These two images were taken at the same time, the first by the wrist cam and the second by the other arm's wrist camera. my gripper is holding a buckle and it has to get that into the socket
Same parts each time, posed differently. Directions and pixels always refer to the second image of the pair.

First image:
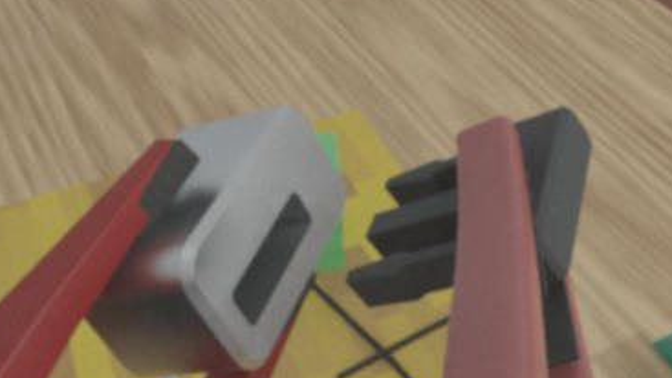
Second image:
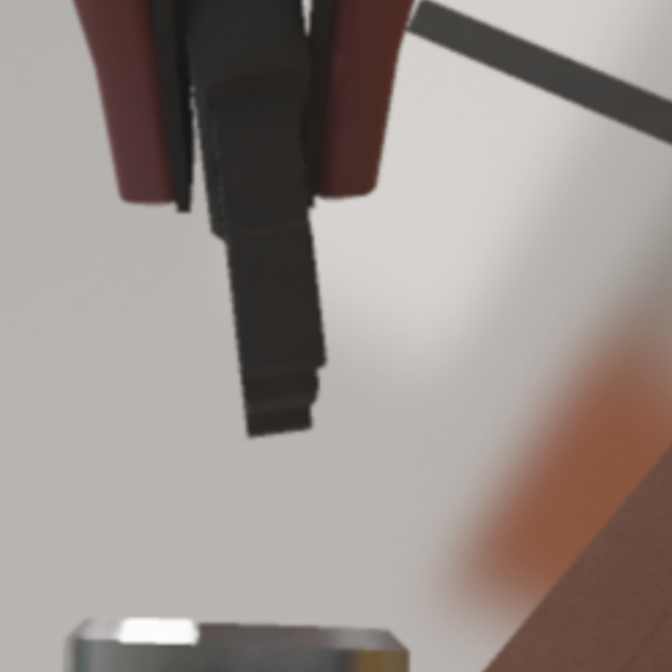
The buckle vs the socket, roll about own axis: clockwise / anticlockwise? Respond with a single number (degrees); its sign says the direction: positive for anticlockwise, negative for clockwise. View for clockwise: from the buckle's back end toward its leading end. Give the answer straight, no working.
3
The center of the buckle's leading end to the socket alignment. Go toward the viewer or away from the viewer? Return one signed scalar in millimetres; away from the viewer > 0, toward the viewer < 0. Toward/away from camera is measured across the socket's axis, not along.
-0.4
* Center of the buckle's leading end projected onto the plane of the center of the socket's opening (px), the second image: (273, 630)

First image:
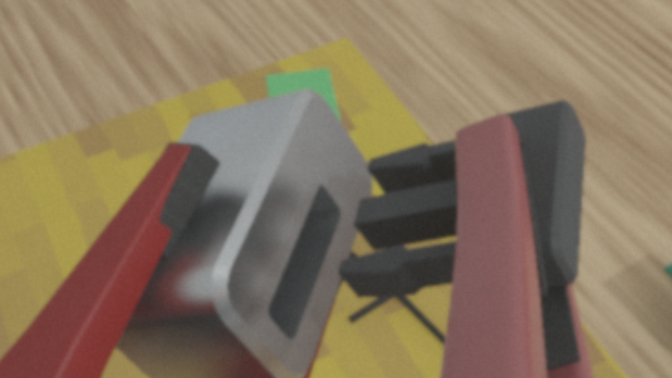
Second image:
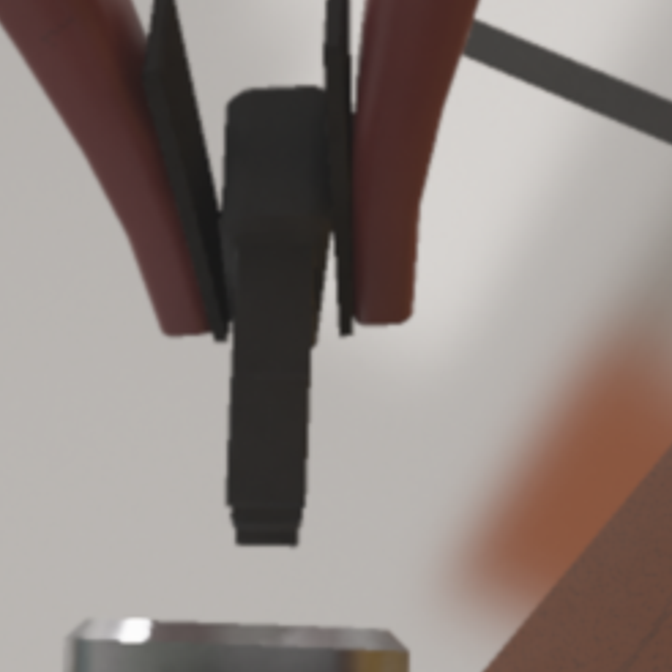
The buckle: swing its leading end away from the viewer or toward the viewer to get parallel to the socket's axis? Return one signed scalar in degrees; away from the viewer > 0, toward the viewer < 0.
2
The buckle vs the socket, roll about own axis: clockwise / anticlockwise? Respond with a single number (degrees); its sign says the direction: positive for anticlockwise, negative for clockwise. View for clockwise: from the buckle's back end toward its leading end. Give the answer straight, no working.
3
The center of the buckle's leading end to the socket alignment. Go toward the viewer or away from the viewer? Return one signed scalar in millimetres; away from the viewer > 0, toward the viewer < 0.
-5.3
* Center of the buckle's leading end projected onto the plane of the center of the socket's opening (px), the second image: (262, 631)

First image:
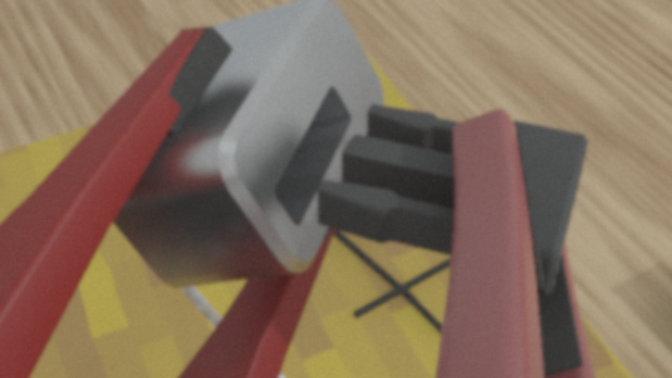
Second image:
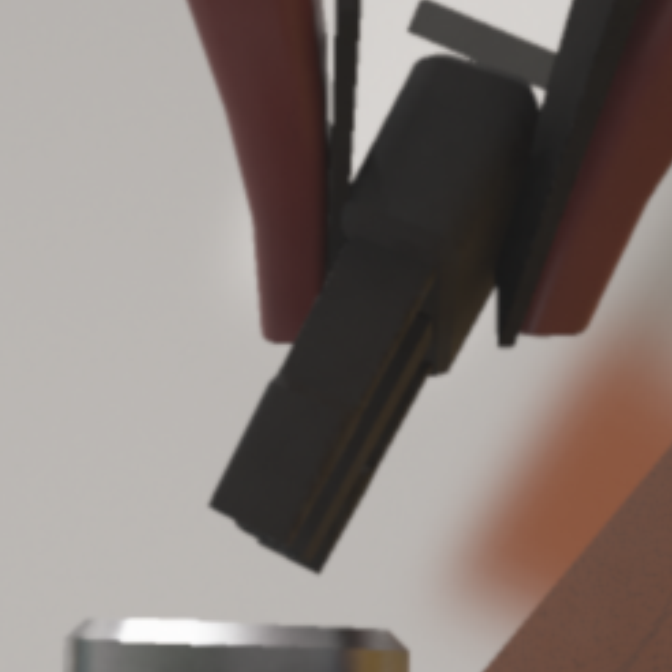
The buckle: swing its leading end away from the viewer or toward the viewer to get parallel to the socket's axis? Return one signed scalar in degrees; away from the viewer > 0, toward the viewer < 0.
-4
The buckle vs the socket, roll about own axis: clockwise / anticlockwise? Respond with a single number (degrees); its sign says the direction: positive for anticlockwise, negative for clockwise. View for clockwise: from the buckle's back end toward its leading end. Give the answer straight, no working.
-7
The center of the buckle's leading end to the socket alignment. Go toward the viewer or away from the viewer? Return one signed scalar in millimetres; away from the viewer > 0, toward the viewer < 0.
4.5
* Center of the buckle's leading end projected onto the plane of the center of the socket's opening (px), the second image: (267, 629)

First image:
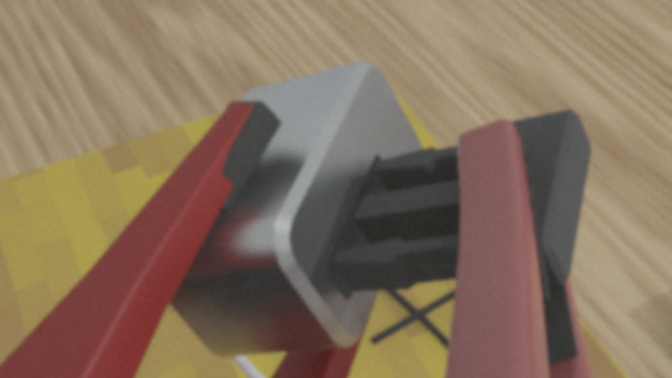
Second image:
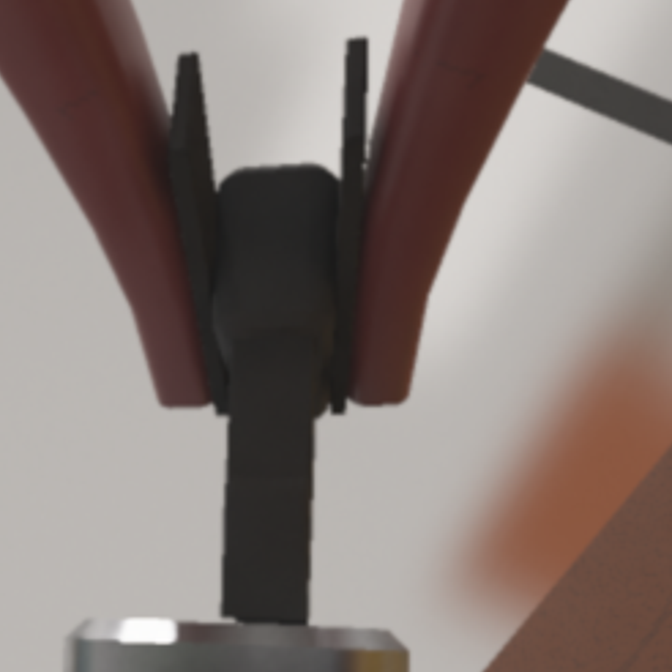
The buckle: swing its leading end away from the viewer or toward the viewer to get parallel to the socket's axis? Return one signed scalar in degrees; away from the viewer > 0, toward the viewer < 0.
0
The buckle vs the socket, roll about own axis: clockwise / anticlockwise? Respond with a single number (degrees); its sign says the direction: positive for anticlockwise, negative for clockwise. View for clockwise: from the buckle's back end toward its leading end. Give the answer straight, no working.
0
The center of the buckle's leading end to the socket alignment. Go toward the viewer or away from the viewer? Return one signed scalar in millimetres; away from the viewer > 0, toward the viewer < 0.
0.0
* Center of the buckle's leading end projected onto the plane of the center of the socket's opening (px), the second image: (270, 630)
